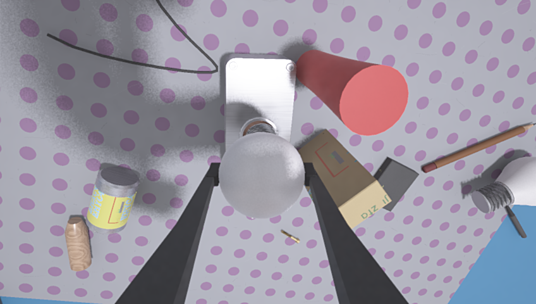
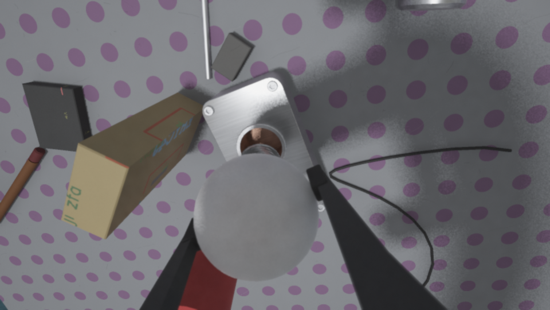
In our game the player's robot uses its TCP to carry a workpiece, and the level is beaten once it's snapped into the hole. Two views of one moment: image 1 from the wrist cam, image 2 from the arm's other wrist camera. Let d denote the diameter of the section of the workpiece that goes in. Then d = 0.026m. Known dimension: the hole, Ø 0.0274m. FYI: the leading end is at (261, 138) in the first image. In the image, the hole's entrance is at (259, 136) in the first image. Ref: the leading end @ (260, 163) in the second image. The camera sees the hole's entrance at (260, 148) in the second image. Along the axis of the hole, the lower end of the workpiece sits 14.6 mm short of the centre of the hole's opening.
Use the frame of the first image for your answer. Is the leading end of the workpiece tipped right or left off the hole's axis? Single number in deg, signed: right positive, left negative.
7.9
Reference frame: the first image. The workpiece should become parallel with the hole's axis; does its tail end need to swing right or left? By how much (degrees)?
7.9° right
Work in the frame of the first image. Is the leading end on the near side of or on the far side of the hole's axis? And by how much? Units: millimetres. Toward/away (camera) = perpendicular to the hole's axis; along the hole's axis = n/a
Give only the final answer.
3.9 mm to the near side
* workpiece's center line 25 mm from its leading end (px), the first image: (261, 152)
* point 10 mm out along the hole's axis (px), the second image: (258, 154)
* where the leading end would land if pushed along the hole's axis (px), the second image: (263, 153)
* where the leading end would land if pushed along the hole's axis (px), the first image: (259, 132)
